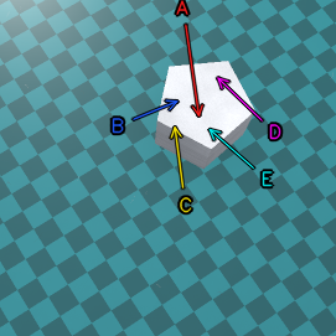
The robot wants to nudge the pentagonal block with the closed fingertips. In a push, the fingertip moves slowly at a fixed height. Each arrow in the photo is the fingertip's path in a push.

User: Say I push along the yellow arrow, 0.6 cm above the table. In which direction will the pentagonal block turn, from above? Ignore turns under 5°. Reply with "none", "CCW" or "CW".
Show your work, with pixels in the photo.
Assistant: The push goes from (183, 188) to (174, 127).
In the photo, it goes mostly up.
The center of mass is at (200, 113). Projected to the push's height, it's at (198, 121).
The push's line passes left of the center of mass.
Pushing up, left of the center of mass, turns it clockwise.
Answer: CW
